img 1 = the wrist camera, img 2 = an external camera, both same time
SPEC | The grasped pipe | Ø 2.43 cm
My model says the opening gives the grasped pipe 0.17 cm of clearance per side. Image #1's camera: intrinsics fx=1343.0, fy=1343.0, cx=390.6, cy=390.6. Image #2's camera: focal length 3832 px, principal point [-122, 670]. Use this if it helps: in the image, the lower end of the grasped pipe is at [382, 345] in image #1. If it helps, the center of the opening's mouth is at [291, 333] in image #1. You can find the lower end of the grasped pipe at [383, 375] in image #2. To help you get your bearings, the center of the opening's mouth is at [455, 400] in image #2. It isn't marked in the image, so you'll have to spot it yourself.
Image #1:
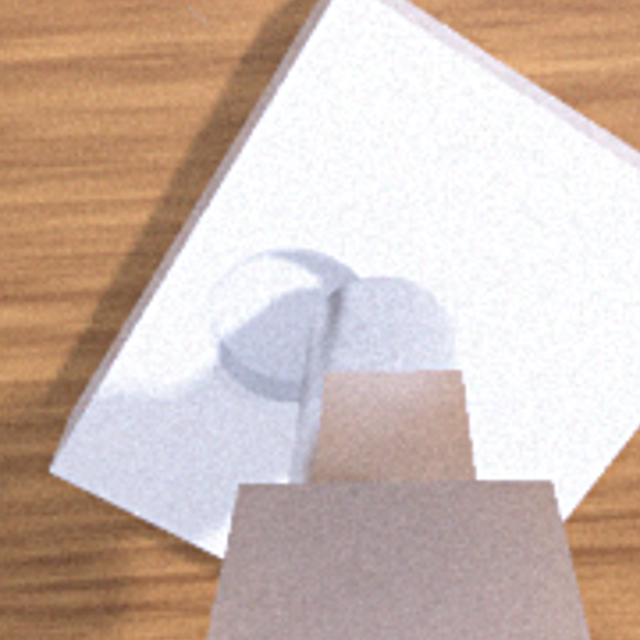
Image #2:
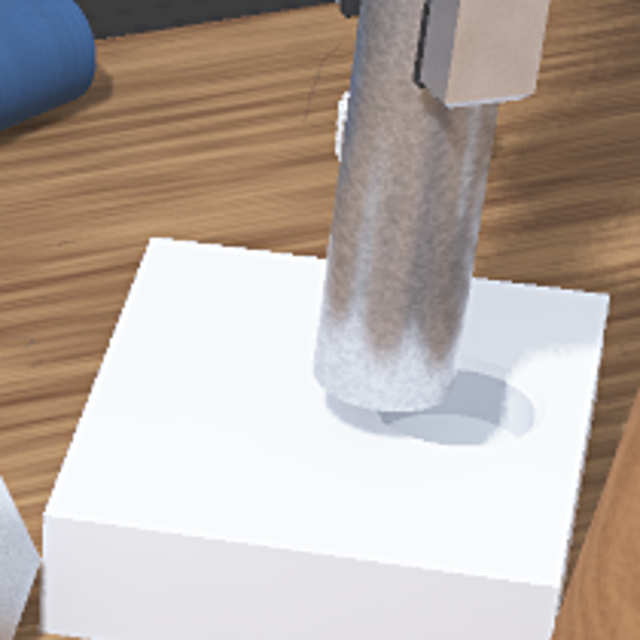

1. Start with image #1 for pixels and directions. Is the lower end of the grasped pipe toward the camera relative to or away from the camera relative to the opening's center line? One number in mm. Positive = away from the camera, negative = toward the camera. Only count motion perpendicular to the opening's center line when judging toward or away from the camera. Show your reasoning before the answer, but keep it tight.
Image #1: leading end at [382, 345], opening at [291, 333]
Image #2: leading end at [383, 375], opening at [455, 400]
Let g be the gap along the axis, d the offset away from image #1's camera, and s the offset to the right in image #1
s ≈ 15.1 mm
In image #1 it looks 0.9 mm out along the axis: 0.39 g + 0.92 d - 0.08 s = 0.9
In image #2 it looks 3.0 mm out along the axis: 0.87 g + 0.44 d - 0.24 s = 3.0
Solving: g = 8.2 mm, d = -1.2 mm
So: -1.2

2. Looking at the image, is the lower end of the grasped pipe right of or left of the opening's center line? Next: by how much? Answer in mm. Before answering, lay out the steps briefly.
Leading end at [382, 345], opening at [291, 333]
Gap along the axis ≈ 8.3 mm
Pushed straight in, it lands at [380, 325]
Its miss has a component of 89.4 px right
Scale that way ≈ 5.91 px/mm
Offset = 89.4 / 5.91 = 15.1 mm
So: right, 15.1 mm
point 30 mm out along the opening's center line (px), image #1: [285, 411]
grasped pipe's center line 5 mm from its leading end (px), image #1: [382, 357]
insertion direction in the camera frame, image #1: [-0.04, -0.43, 0.90]
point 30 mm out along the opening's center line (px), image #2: [473, 246]
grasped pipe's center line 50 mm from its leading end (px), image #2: [422, 108]
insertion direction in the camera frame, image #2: [-0.01, 0.82, 0.57]
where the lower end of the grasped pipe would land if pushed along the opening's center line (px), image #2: [379, 417]
